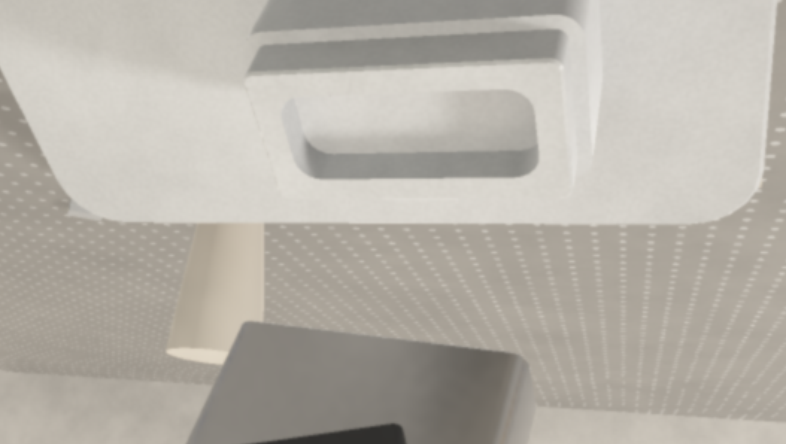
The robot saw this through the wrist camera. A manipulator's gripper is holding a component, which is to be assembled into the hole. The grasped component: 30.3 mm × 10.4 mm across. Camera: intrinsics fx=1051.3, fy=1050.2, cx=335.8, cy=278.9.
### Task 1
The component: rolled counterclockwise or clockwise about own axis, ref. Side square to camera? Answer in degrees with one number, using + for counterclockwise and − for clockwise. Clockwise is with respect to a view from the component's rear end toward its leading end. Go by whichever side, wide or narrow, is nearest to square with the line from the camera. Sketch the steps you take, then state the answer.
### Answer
Across its leading end, its midline runs from [252, 347] to [533, 384]
Square to the camera, that would run from [246, 314] to [527, 416]
So it's rolled about 23° counterclockwise
Final answer: +23
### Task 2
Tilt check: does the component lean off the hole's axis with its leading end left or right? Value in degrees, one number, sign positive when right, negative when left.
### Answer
+4
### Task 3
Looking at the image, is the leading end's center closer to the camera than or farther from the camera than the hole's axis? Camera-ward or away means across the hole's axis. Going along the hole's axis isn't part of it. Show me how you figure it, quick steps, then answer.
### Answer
Leading end at [385, 365], hole at [407, 137]
Gap along the axis ≈ 42.6 mm
Pushed straight in, it lands at [454, 113]
Its miss has a component of 36.3 px closer to the camera
Scale that way ≈ 6.03 px/mm
Offset = 36.3 / 6.03 = 6.0 mm
Final answer: Closer
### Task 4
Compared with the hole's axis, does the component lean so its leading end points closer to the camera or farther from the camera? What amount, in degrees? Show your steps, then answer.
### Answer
If it were straight, the component would be seen about 52° from end-on
It's seen about 58° from end-on
Its rear end leans 58 - 52 = 6° farther from the camera, so its leading end points closer to the camera
Final answer: 6° closer
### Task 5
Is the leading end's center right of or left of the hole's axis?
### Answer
Right
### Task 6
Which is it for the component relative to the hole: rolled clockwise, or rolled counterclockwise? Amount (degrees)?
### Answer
0°
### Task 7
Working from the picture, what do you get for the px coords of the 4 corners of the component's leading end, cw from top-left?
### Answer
[238, 317], [527, 352], [538, 414], [266, 375]
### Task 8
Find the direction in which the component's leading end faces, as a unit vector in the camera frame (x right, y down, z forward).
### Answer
[0.31, -0.76, 0.57]
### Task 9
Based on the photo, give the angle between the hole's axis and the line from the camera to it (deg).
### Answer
40
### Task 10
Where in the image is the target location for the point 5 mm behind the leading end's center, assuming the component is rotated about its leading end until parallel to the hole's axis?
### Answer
[374, 403]
